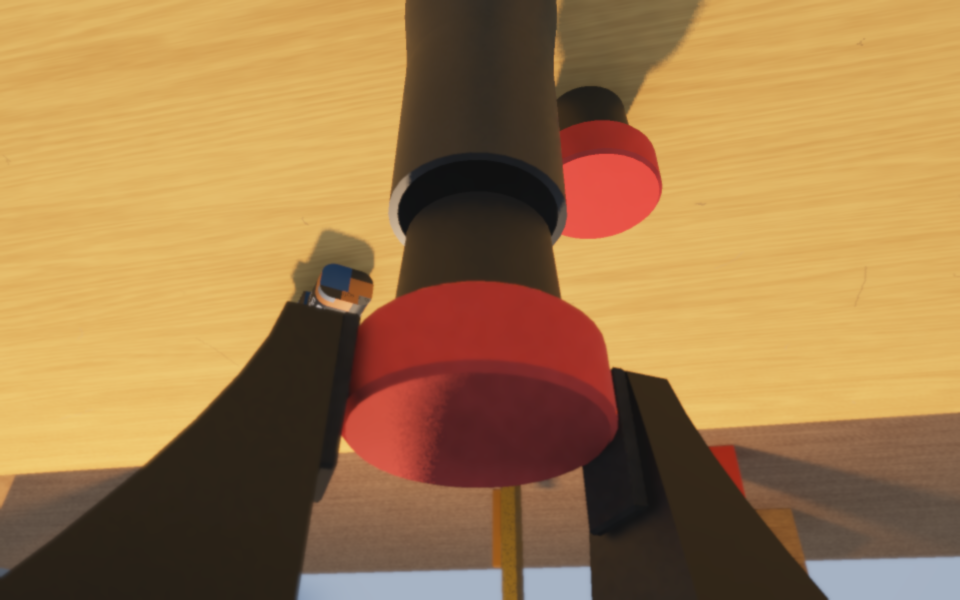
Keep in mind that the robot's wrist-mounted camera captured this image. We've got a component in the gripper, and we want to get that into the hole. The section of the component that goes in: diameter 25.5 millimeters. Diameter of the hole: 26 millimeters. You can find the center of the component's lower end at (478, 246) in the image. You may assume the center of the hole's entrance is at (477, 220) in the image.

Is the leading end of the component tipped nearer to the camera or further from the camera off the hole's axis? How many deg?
Further, 4°

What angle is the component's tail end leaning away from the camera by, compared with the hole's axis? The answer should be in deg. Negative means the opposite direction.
-4

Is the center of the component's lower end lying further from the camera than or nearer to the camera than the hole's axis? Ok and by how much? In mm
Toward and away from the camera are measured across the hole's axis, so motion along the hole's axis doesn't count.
Further, 3.2 mm

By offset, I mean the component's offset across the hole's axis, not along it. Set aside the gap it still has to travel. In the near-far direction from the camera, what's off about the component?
It's too far from the camera.
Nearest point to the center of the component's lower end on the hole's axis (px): (477, 233)
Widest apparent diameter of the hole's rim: 161 px
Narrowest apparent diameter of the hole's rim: 108 px
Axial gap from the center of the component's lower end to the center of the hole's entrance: 2.9 mm
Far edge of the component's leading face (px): (477, 292)

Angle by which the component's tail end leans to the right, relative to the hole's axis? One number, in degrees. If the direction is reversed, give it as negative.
0
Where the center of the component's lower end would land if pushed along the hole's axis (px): (478, 233)
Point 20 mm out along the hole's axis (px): (476, 325)
